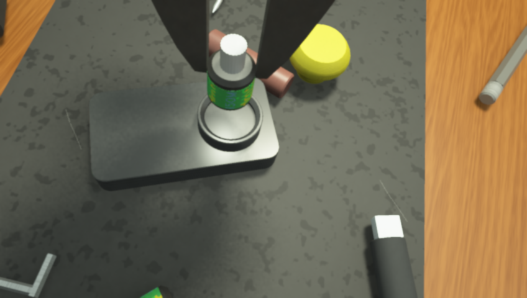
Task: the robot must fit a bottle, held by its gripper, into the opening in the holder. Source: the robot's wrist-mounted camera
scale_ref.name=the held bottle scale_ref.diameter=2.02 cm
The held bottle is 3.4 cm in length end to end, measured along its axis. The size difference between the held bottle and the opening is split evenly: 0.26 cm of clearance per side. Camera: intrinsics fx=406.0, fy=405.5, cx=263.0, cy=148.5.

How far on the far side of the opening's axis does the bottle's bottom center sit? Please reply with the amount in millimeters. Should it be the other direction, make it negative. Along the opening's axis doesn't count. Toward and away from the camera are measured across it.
0.6
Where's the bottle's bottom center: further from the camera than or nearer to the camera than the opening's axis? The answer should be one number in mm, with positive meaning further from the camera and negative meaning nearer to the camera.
0.6
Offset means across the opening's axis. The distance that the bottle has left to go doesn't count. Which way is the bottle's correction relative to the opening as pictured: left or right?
Right
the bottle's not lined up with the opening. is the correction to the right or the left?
to the right
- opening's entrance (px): (230, 113)
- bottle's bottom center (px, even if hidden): (229, 93)
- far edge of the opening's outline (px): (232, 92)
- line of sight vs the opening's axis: 30°
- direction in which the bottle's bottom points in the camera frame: [-0.12, 0.43, 0.90]
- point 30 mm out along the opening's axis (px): (234, 78)
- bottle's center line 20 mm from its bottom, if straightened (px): (232, 66)
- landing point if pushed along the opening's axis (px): (227, 112)
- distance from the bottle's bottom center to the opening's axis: 1.5 mm
